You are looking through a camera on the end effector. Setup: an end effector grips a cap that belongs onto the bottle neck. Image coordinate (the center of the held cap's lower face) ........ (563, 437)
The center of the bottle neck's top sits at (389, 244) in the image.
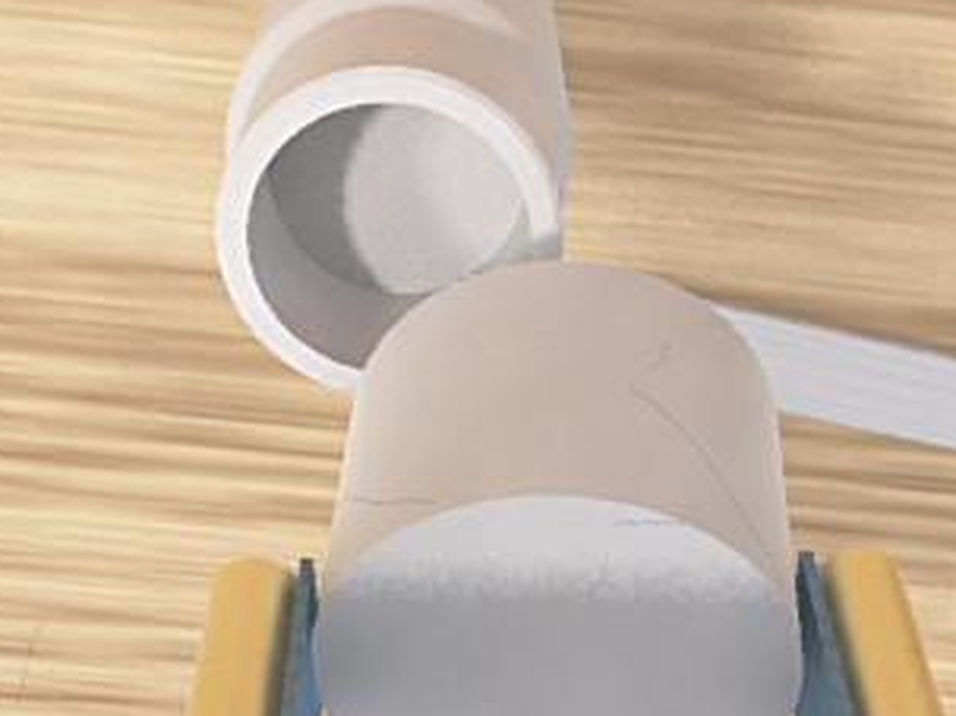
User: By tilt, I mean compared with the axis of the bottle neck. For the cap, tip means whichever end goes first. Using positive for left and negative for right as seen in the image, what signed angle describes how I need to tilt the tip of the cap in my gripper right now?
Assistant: 4°
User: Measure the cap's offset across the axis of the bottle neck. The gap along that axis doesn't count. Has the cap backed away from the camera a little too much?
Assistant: Yes
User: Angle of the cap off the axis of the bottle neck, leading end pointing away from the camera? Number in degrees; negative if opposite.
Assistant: -11
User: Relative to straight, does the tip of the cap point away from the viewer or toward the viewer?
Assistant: toward
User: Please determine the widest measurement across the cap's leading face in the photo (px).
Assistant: 423 px
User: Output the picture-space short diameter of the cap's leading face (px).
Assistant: 326 px
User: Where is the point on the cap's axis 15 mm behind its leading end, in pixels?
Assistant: (558, 555)
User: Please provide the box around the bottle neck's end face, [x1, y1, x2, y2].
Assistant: [222, 76, 556, 394]
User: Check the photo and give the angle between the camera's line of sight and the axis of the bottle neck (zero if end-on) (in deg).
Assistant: 22°
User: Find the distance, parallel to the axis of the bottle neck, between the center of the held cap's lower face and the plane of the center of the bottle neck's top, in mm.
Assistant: 11.9 mm
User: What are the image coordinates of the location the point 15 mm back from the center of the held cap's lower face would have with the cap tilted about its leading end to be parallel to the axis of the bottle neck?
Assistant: (571, 527)
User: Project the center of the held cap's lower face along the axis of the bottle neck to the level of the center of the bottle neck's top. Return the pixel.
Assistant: (557, 377)
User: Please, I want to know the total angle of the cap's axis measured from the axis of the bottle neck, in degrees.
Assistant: 12°
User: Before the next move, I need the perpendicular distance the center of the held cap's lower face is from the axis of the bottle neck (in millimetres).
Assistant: 20.3 mm
